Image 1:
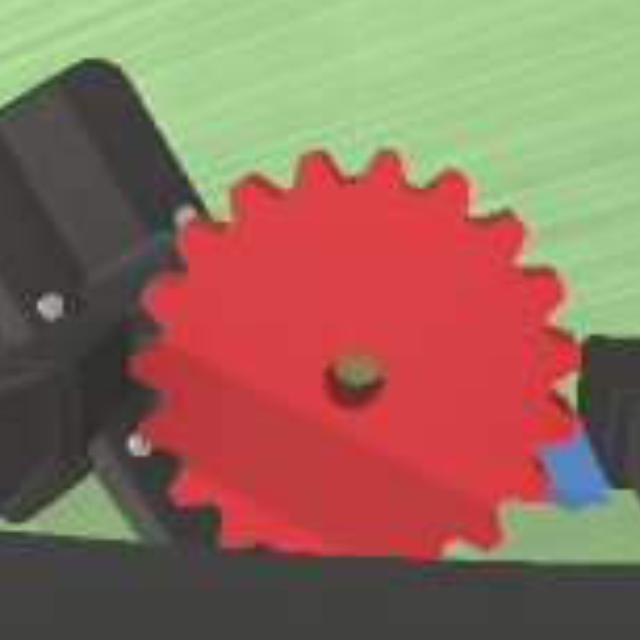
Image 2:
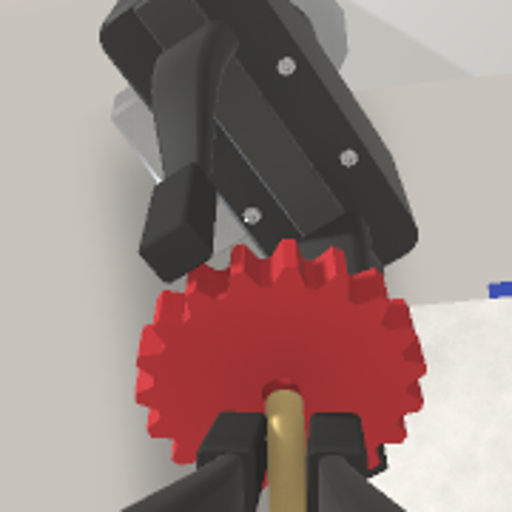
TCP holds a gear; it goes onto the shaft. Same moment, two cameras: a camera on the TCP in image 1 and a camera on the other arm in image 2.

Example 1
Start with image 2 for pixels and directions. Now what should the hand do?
It's lined up and straight, so guide it straight on.
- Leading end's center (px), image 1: (357, 362)
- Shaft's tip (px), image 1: (357, 362)
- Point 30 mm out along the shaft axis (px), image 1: (340, 434)
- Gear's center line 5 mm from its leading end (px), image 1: (355, 372)
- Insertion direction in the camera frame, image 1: [0.01, -0.14, 0.99]
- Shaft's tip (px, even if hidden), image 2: (283, 401)
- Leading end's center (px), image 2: (281, 394)
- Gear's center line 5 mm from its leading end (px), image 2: (280, 376)
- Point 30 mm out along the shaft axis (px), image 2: (278, 304)
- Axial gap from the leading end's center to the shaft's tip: 2 mm
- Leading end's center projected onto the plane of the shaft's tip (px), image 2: (281, 402)
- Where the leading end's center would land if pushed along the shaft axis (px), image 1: (358, 357)

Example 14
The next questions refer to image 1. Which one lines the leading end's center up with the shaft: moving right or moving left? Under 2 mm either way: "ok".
ok
